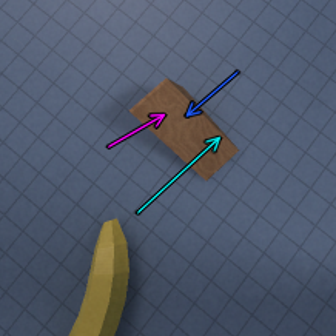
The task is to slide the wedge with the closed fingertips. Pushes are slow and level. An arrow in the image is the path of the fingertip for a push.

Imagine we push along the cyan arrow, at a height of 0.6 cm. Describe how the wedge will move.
It slides, and turns counterclockwise by about 50° (seen from above).
